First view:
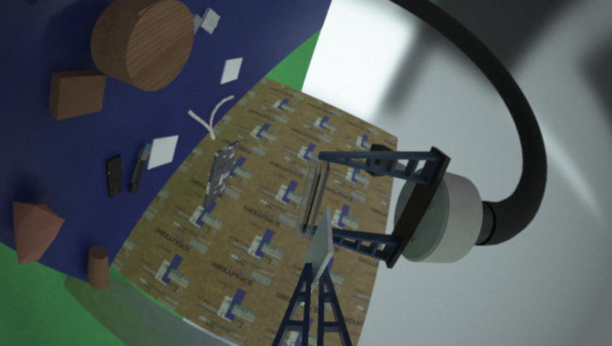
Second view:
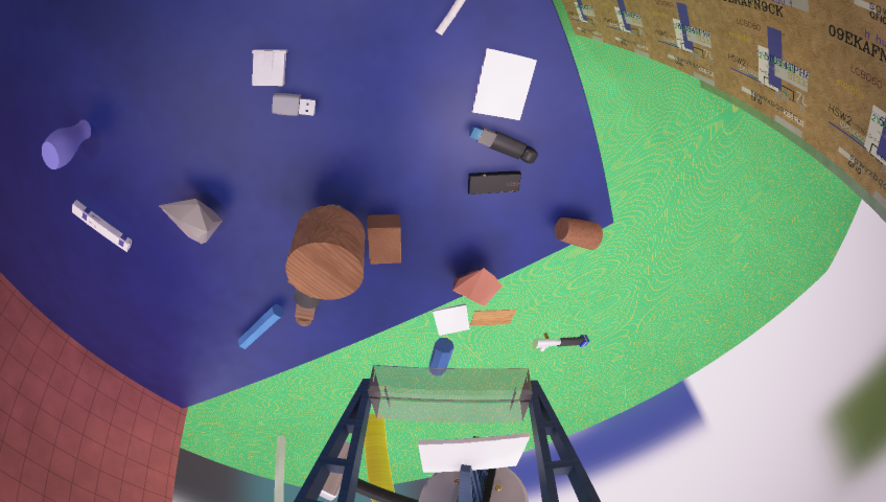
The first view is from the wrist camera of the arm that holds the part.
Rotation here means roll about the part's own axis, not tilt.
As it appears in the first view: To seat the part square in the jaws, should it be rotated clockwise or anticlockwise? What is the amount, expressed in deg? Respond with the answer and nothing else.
Anticlockwise, 17 deg
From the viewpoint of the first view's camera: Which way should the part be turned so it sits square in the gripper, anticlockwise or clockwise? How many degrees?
Anticlockwise, 17 deg
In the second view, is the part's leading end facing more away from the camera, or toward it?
Toward
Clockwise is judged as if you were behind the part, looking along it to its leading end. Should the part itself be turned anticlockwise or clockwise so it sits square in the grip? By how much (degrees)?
Anticlockwise, 17 deg
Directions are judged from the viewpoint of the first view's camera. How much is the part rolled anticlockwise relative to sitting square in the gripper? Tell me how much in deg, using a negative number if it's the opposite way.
-17
